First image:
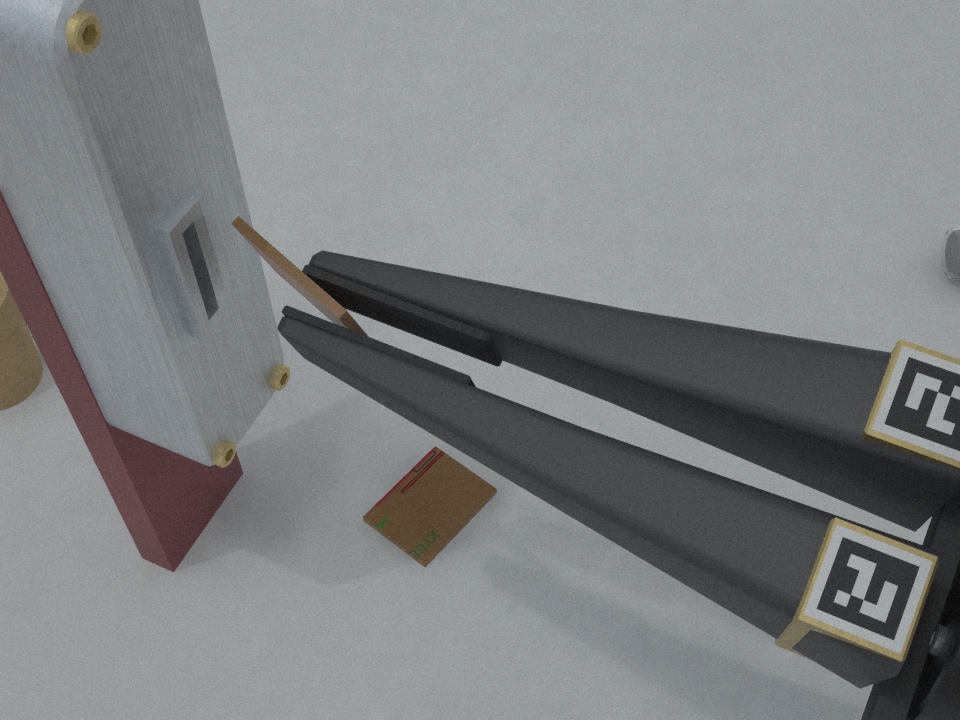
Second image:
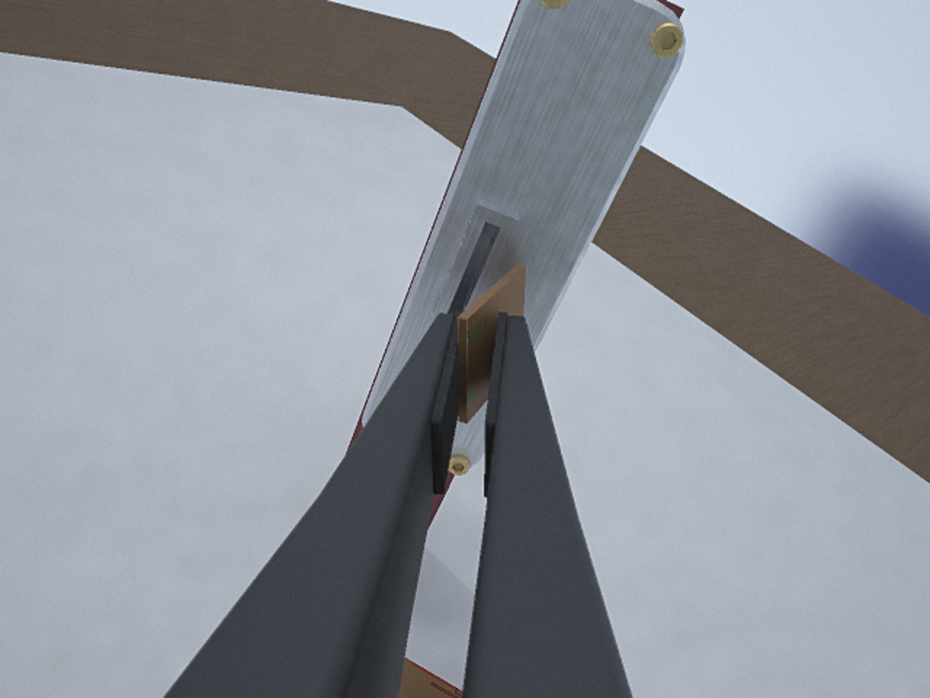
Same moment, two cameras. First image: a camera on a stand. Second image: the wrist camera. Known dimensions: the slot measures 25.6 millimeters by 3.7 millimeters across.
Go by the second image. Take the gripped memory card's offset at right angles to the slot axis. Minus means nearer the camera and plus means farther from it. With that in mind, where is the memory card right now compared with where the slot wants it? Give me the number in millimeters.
+7.1 mm
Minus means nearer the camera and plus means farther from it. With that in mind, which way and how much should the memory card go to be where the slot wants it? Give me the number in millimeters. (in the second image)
-7.1 mm
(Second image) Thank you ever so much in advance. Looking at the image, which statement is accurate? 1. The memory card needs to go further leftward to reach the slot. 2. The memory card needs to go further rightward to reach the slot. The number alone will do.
1
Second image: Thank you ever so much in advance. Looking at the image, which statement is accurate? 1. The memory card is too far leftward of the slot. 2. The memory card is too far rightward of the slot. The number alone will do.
2
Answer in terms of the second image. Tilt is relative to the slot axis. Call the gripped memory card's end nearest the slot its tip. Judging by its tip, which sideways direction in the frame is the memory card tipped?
Right
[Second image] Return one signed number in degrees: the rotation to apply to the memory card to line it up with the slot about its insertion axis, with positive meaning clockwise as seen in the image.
21
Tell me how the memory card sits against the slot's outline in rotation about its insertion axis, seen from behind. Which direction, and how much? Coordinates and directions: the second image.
Counterclockwise, 21 degrees
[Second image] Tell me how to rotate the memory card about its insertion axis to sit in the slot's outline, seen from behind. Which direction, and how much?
Clockwise, 21 degrees
